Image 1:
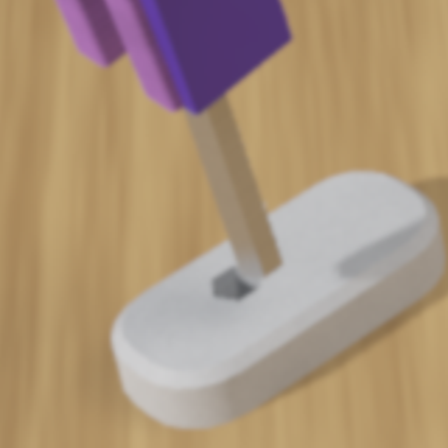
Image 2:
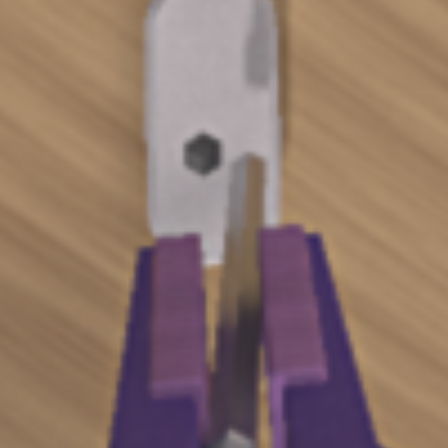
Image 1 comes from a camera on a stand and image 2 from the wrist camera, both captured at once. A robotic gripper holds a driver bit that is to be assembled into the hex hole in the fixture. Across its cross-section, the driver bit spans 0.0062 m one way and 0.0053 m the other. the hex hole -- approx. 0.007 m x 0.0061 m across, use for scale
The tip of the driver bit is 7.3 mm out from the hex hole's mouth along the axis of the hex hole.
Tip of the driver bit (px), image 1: [261, 265]
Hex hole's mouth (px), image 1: [236, 283]
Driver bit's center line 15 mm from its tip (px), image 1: [230, 175]
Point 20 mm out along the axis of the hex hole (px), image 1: [209, 163]
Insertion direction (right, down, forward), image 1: [0.05, 0.81, 0.58]
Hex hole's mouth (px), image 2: [203, 154]
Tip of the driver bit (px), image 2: [249, 170]
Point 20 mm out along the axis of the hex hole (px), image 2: [201, 206]
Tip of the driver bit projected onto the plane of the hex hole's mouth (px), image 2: [248, 152]
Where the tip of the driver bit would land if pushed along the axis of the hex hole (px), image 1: [270, 308]
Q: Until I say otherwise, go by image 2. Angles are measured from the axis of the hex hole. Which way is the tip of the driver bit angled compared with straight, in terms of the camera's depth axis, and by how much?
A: Toward the camera, 4.2°
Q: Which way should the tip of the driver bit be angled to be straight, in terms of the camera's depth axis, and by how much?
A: Away from the camera, 4.2°
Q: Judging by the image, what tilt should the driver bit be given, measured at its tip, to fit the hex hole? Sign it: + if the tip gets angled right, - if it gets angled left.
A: -3.0°
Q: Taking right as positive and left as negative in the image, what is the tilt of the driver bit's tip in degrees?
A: 3.0°
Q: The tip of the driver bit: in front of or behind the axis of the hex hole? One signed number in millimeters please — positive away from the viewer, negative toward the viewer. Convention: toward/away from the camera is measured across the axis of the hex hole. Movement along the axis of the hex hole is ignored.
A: -0.2
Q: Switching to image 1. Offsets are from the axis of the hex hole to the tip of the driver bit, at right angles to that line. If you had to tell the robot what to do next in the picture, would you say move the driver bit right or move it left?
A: I'd say move it left.
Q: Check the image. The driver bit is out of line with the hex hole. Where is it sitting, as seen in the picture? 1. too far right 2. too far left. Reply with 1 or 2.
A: 1
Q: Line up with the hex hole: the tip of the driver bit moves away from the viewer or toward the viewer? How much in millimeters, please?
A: 6.3 mm away
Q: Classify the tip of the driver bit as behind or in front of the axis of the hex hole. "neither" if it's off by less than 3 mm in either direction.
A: In front
